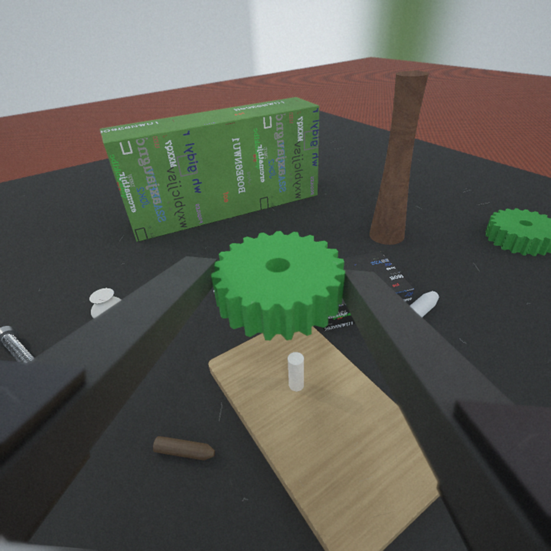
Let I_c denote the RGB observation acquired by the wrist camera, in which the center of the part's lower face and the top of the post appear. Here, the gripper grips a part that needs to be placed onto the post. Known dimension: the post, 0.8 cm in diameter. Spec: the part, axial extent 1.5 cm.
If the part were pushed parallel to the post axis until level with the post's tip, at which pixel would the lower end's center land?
(283, 364)

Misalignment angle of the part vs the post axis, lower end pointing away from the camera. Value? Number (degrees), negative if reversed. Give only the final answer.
0

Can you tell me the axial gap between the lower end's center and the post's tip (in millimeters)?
45.8

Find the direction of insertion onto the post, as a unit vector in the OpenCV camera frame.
[0.05, 0.79, 0.61]

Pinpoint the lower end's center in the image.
(279, 294)

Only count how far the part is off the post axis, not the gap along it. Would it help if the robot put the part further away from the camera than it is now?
Yes

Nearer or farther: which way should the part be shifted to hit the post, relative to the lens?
Farther

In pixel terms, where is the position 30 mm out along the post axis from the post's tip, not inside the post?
(294, 315)

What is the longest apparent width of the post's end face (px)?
16

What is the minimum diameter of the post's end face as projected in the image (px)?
13

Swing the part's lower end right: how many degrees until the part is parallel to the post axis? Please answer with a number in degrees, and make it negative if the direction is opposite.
1

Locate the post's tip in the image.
(295, 358)

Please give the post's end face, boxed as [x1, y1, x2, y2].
[287, 352, 303, 364]
